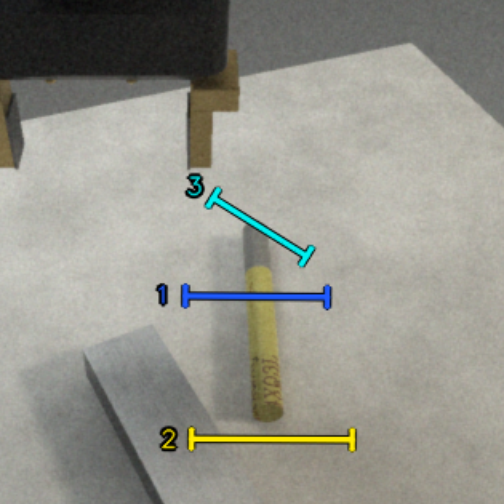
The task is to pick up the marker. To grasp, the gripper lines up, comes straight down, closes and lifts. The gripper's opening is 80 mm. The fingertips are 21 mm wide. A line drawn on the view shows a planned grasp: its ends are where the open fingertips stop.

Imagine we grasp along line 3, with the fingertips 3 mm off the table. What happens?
A finger catches its edge, and pushes it aside.
